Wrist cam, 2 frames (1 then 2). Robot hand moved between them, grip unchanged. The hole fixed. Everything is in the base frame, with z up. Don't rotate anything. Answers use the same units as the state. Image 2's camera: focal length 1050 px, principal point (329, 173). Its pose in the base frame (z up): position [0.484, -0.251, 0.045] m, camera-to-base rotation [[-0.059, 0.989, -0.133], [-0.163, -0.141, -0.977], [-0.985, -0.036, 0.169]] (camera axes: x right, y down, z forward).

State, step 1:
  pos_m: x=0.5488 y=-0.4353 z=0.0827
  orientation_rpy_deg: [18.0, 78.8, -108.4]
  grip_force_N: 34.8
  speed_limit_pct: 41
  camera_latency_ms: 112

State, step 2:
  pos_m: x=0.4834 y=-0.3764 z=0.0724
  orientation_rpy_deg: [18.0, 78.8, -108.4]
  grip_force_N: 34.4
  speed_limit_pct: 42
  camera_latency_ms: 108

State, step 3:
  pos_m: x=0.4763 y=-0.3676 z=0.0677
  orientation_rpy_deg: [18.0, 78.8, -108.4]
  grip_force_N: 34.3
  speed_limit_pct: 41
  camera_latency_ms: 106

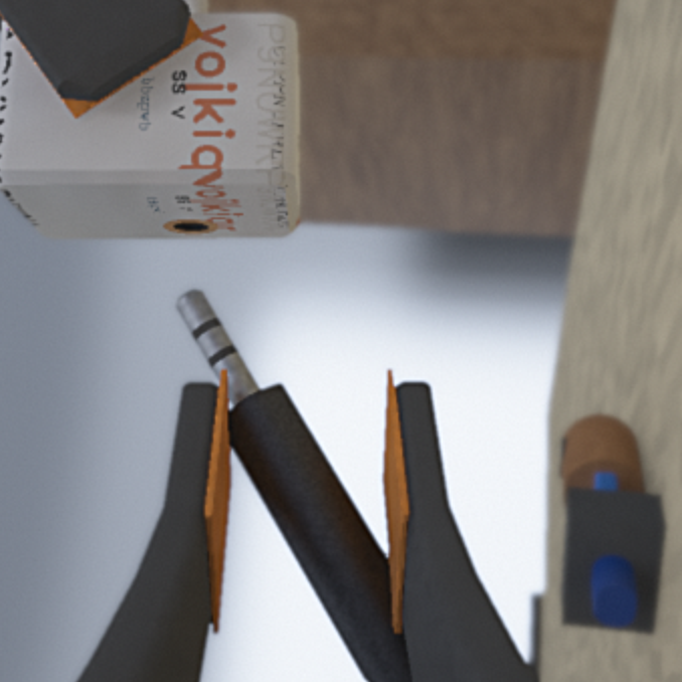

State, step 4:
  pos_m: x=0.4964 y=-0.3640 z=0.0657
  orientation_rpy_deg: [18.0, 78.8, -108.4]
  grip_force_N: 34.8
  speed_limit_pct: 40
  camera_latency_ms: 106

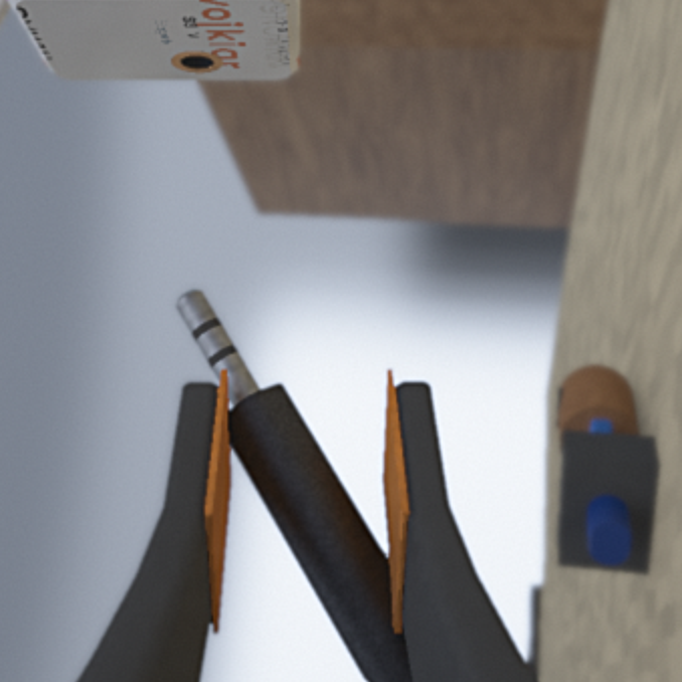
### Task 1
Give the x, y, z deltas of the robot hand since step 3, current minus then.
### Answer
x=0.0201 y=0.0036 z=-0.0020
